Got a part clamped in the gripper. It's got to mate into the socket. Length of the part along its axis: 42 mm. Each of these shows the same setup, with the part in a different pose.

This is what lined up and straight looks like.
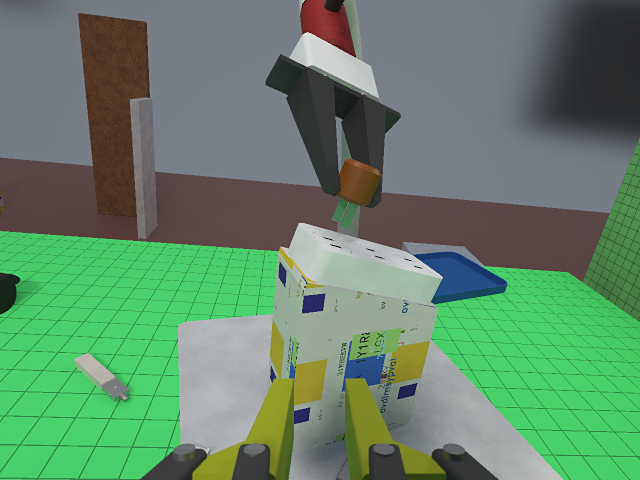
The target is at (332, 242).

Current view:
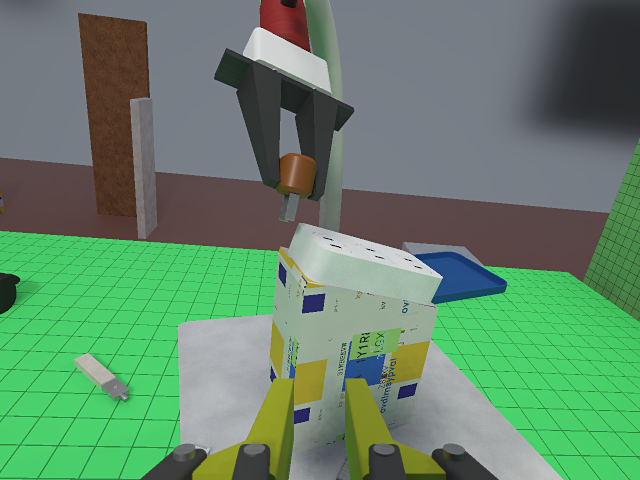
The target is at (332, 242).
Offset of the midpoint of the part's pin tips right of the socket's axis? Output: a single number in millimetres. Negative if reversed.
-32.9
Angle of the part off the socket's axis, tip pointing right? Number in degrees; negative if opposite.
+10
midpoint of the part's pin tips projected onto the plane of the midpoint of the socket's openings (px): (284, 225)

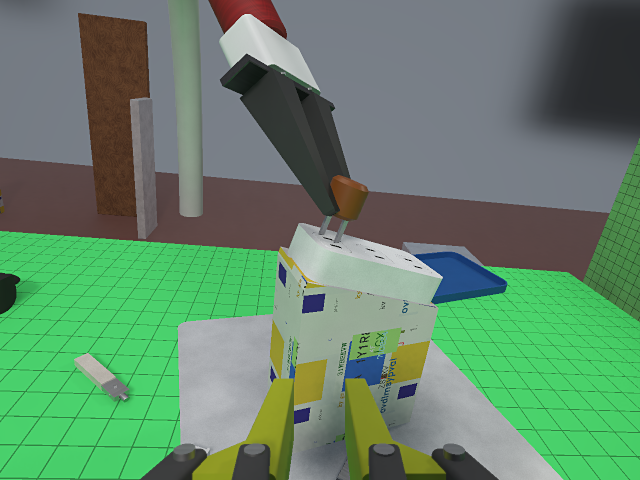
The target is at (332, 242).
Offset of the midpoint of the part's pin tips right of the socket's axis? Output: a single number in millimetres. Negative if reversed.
-3.1
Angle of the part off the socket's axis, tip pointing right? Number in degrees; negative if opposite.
0
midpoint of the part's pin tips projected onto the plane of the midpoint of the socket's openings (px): (328, 238)

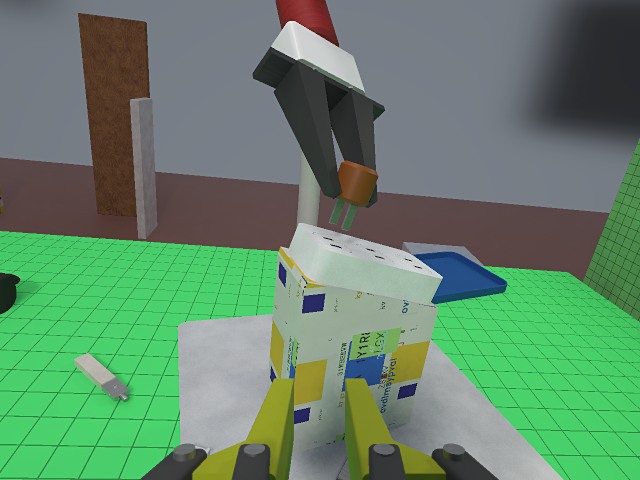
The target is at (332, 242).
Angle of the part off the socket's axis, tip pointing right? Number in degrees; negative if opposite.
+2
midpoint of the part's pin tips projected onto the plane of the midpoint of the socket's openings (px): (332, 242)
